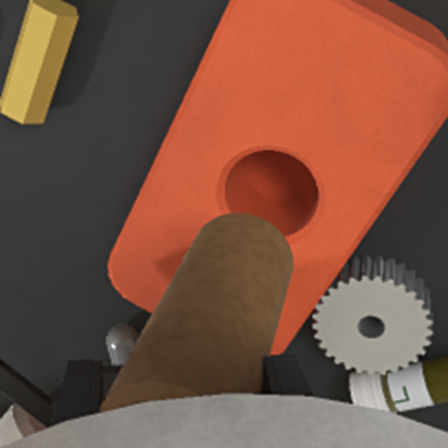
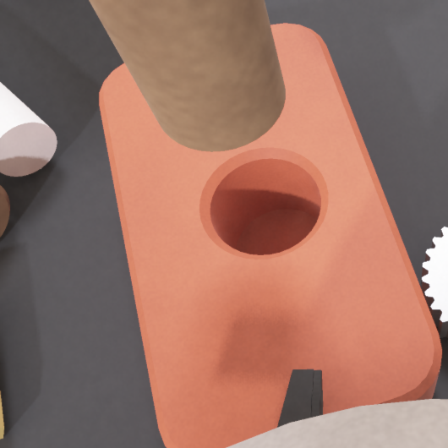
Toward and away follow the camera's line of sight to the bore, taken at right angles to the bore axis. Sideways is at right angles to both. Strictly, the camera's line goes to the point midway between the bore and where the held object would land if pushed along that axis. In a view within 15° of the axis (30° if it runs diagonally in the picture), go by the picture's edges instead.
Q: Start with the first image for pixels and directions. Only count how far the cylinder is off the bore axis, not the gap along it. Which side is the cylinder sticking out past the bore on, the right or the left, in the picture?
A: left
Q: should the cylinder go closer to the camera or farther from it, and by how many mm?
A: farther from the camera, 0.7 mm
